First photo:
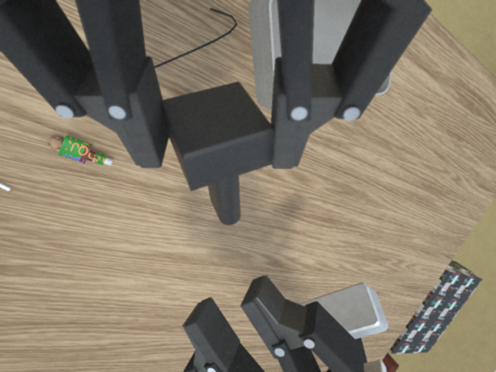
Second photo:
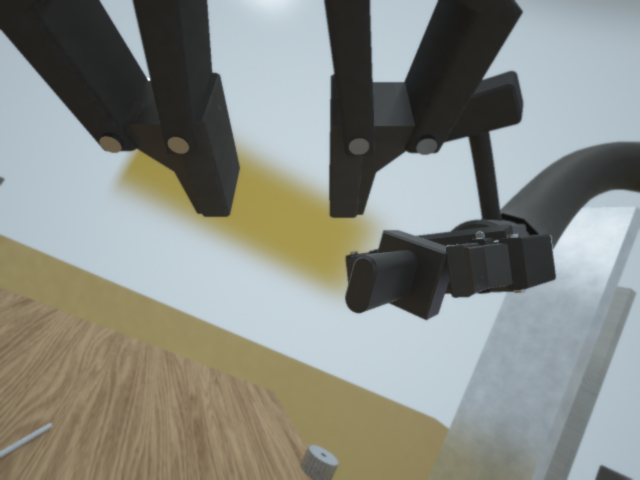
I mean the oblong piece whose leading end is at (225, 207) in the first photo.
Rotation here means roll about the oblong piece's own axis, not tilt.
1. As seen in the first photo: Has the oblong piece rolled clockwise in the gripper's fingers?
no
